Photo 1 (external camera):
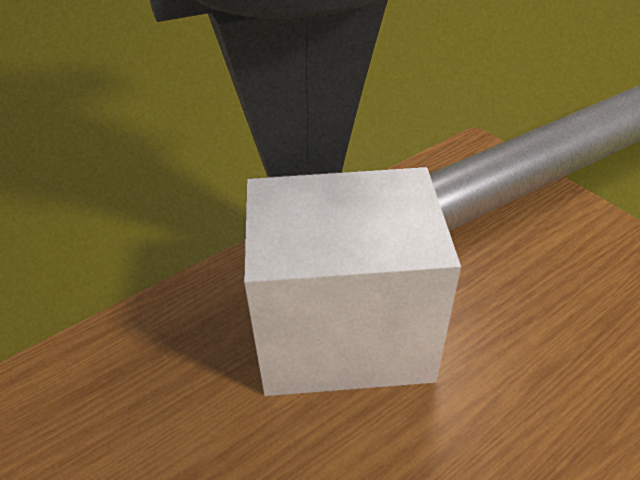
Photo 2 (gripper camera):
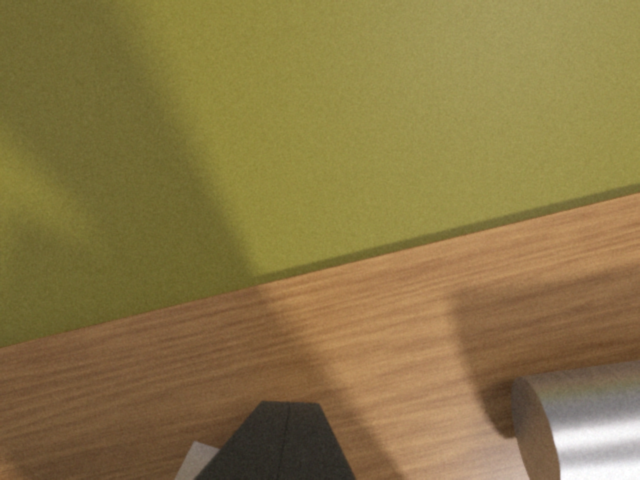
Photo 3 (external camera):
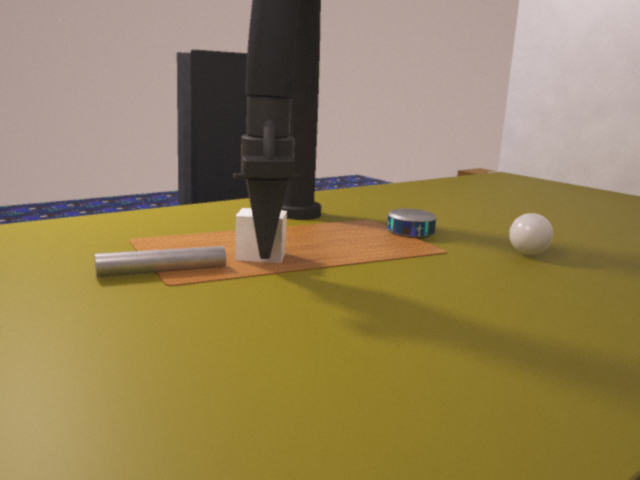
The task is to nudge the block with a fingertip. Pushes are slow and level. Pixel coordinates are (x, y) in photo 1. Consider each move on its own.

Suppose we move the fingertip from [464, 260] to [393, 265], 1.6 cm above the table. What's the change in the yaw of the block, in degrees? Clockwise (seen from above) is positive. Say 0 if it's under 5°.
-22

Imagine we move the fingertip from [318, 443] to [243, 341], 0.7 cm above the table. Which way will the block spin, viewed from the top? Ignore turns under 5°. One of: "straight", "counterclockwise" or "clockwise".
clockwise

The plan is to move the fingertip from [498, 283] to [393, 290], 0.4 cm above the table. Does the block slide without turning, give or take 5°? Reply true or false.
false

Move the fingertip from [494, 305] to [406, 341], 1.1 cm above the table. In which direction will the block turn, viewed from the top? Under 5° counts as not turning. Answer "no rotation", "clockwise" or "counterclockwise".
clockwise
